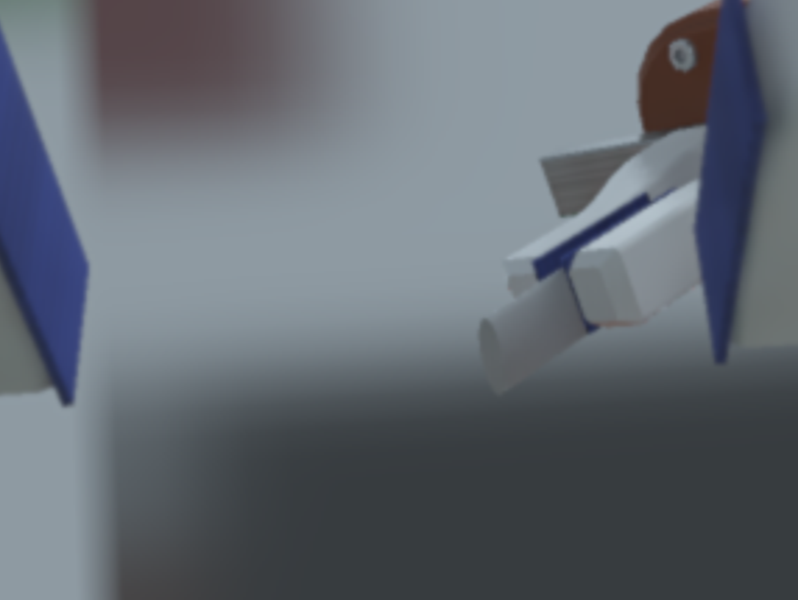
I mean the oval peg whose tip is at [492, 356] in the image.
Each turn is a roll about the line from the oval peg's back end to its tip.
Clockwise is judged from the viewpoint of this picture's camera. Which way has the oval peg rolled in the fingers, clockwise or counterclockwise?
Clockwise
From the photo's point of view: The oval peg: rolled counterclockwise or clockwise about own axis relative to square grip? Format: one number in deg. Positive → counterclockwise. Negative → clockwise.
-15.3
